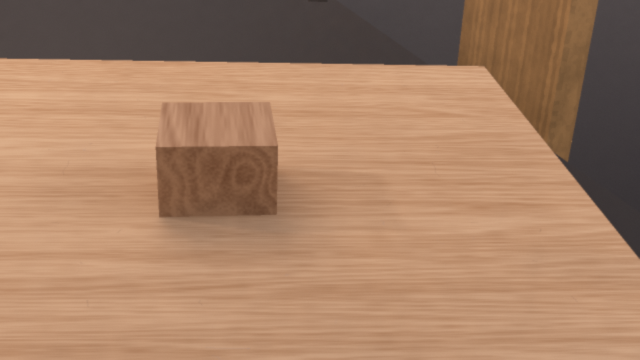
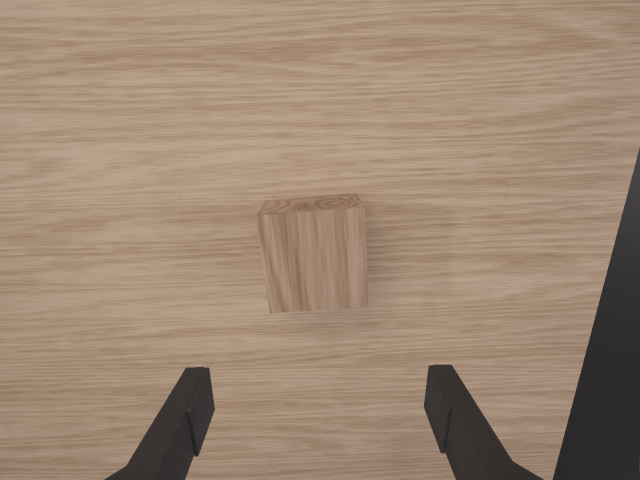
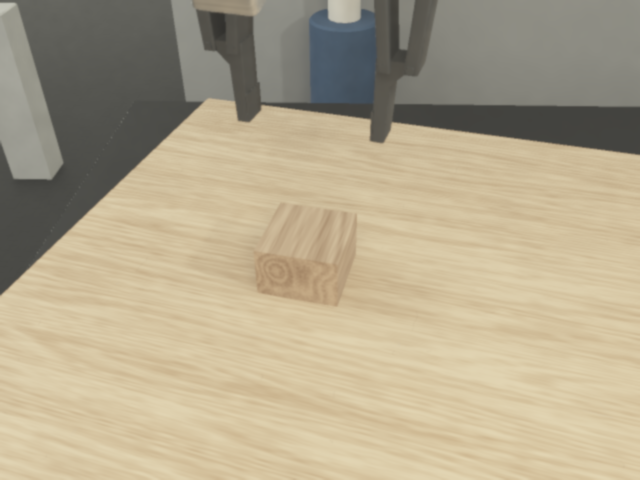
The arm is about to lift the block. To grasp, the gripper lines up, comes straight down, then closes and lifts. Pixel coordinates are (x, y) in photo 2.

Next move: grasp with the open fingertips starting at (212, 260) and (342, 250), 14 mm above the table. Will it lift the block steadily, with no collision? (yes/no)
no
